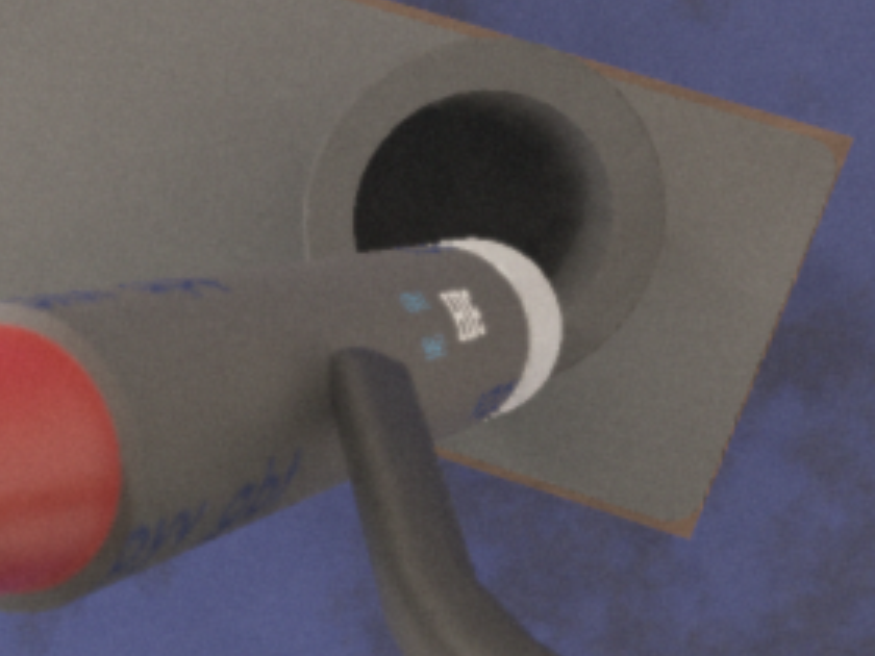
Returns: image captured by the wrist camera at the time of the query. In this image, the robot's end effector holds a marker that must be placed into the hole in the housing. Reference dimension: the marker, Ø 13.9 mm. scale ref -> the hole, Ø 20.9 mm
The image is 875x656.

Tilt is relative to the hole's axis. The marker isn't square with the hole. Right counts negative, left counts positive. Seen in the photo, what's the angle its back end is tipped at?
23°

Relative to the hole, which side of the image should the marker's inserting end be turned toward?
Left

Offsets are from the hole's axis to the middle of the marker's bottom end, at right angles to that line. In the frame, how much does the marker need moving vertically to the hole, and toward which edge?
8.3 mm, toward the top edge

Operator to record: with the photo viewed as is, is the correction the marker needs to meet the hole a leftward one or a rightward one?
Rightward
